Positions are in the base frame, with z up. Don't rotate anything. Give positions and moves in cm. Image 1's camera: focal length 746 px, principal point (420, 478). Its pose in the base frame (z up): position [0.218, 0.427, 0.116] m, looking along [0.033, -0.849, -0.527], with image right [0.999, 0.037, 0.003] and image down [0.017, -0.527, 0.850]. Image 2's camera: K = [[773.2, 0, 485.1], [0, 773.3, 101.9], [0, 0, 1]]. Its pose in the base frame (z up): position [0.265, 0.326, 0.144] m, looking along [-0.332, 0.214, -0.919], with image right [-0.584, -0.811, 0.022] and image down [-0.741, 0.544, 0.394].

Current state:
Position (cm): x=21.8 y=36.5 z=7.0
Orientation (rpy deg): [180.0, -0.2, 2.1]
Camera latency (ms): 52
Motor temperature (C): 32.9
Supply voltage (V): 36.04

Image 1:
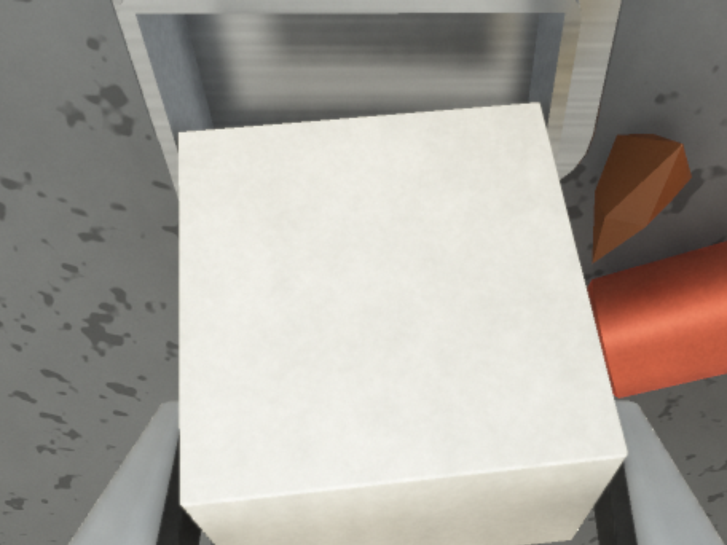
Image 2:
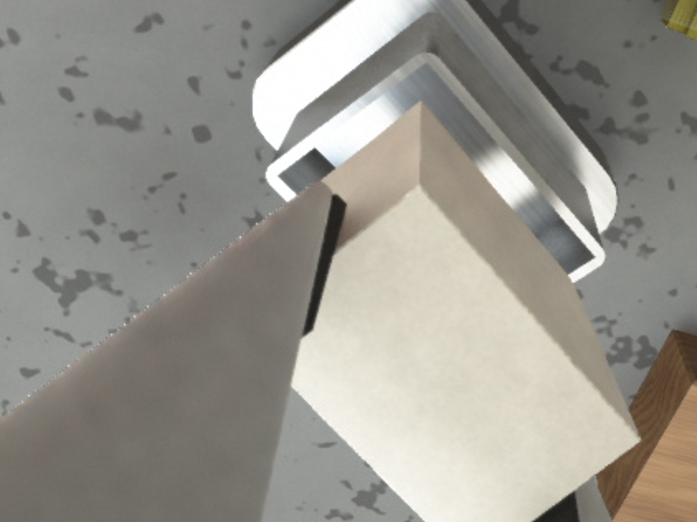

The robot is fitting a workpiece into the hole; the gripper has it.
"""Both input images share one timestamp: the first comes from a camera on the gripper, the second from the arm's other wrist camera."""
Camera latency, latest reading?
52 ms
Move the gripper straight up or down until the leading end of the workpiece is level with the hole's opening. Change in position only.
x=0.0 y=0.0 z=-0.8
